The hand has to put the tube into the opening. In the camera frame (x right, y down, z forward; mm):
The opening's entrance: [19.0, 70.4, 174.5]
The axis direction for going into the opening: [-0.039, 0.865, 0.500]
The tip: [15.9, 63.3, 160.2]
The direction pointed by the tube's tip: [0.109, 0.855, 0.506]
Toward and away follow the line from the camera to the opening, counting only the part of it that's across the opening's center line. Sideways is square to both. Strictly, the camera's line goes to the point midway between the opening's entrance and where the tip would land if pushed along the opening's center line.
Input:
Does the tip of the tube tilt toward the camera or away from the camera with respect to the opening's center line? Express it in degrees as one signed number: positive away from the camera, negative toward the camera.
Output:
+2.3
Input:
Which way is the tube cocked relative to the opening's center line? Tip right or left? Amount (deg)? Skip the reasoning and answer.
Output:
right, 8.2°
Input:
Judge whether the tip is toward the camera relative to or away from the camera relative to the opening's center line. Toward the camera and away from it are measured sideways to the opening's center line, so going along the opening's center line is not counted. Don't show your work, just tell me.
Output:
toward
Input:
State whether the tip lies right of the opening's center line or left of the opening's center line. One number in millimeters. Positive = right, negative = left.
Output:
-2
